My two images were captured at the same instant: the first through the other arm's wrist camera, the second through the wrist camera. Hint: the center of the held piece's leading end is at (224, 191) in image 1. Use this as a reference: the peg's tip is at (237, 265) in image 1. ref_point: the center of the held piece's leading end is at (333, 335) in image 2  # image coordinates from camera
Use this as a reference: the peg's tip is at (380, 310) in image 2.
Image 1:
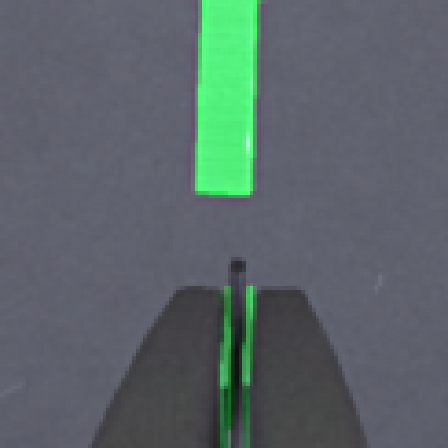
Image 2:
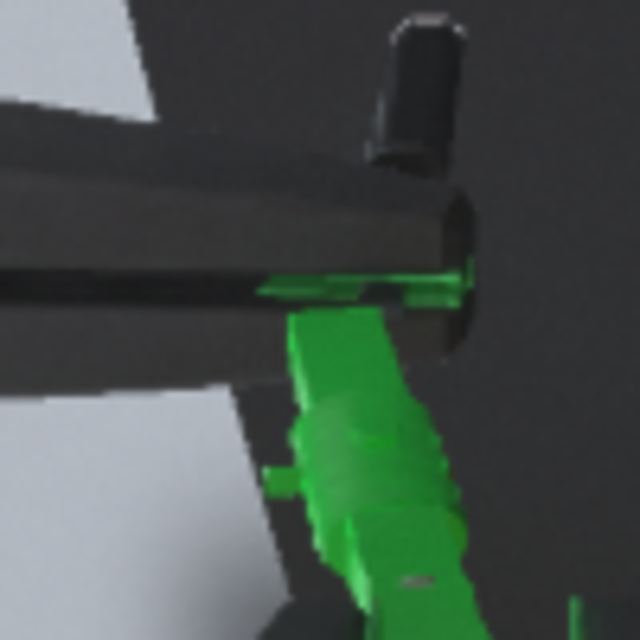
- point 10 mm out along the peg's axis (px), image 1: (237, 185)
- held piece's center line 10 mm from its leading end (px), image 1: (227, 103)
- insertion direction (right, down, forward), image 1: [0.00, 1.00, 0.10]
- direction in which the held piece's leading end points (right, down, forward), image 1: [-0.03, 0.99, -0.11]
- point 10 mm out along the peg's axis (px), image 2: (374, 346)
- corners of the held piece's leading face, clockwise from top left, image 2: (287, 312), (378, 305), (379, 359), (290, 366)
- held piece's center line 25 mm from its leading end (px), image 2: (366, 445)
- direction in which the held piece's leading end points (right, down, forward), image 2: [-0.21, -0.29, 0.93]
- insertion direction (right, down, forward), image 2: [0.00, -0.27, 0.96]
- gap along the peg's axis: 10 mm
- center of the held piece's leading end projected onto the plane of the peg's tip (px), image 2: (342, 299)
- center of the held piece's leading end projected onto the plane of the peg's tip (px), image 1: (225, 277)

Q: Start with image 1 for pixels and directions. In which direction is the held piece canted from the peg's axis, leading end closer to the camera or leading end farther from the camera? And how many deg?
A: 11.5° closer

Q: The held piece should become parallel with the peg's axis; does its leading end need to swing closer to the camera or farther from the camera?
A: farther

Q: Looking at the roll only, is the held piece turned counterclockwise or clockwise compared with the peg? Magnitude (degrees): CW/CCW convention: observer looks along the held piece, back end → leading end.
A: 0.0°

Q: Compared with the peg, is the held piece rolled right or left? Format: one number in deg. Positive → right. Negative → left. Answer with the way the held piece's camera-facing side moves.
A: 0.0

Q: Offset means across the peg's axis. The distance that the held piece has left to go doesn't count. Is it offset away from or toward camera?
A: Toward
